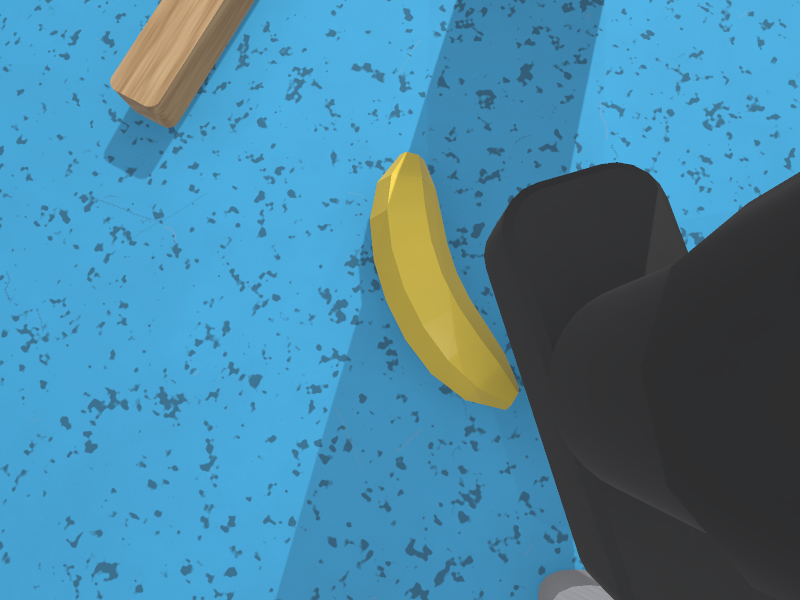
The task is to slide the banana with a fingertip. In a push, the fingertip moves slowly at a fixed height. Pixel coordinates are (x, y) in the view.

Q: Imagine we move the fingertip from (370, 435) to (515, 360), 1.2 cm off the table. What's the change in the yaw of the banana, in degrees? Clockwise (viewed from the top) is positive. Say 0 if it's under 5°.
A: -30

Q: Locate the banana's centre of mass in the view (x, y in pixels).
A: (430, 283)
